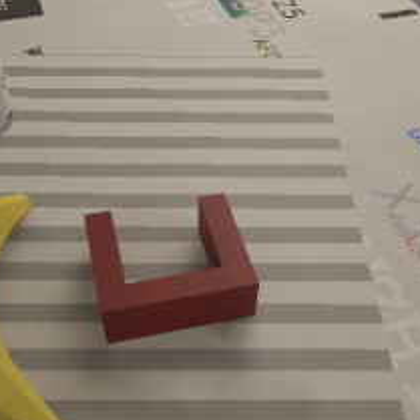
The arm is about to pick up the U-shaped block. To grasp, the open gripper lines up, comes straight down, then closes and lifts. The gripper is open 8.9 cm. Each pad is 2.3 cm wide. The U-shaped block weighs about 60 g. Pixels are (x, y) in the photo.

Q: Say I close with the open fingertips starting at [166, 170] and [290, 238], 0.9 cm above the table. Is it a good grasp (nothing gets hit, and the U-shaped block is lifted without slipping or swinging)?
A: No.
